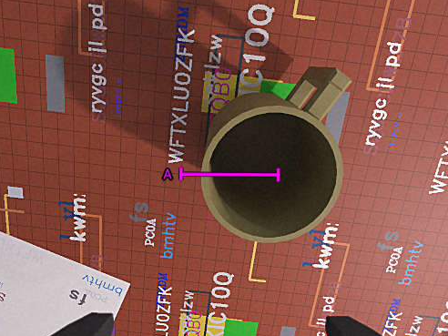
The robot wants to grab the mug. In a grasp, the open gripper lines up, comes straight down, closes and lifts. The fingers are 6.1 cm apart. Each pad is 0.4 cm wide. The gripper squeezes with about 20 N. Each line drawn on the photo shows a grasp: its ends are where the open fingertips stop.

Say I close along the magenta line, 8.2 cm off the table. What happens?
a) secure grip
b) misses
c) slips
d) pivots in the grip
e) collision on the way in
a
